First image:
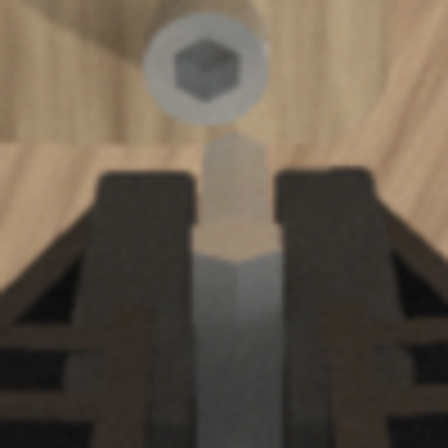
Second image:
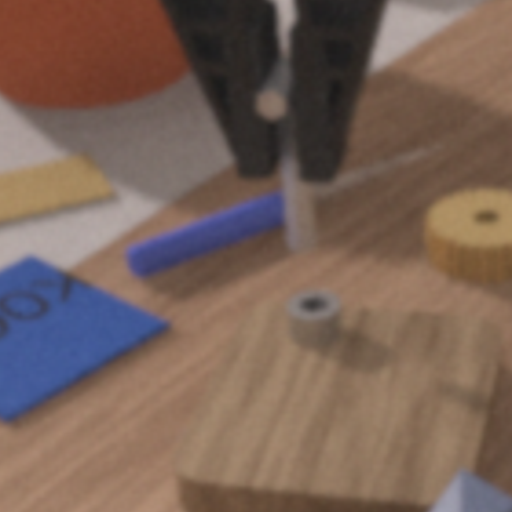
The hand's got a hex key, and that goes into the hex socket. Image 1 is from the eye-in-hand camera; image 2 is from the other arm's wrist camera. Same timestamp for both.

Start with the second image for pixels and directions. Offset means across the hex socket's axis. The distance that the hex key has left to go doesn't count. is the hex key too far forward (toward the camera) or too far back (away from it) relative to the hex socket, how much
too far back, 3.7 mm
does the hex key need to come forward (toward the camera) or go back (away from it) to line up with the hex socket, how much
forward, 3.7 mm
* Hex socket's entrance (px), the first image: [206, 70]
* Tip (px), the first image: [234, 159]
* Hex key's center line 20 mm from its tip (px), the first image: [237, 280]
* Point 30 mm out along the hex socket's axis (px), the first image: [203, 231]
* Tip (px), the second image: [302, 246]
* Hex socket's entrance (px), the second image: [313, 304]
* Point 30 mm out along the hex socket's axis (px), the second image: [303, 173]
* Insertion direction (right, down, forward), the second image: [0.04, 0.83, 0.56]
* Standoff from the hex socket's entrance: 11.6 mm
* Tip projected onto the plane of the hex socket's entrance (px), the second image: [306, 295]
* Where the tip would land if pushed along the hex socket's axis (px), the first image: [233, 102]
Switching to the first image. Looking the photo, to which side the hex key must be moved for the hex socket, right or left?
Left
